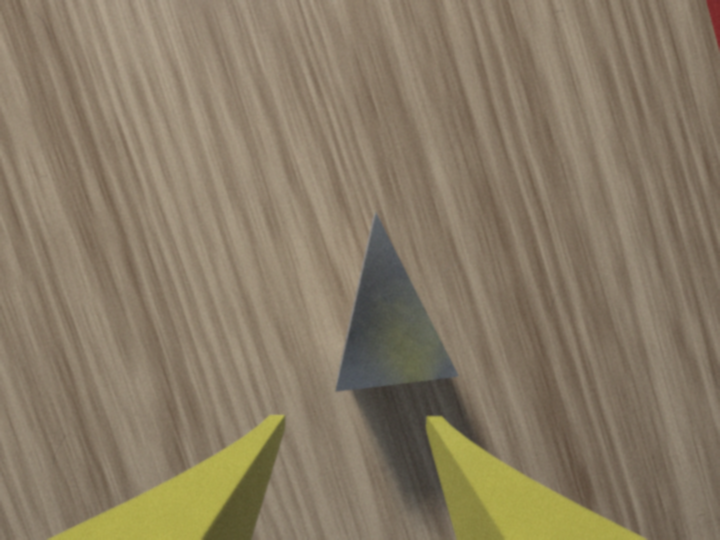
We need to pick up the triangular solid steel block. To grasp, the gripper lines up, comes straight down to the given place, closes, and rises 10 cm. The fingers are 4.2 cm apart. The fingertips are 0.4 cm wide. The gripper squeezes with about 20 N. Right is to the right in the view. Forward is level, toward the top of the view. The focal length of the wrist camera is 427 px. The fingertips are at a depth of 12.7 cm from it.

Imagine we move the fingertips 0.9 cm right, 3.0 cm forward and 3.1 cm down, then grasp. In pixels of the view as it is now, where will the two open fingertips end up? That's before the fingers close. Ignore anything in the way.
(323, 306) and (437, 307)

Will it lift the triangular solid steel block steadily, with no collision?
Yes.

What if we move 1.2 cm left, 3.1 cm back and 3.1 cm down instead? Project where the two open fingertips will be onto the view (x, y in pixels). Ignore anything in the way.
(267, 467) and (379, 468)

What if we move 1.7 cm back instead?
(285, 475) and (425, 476)
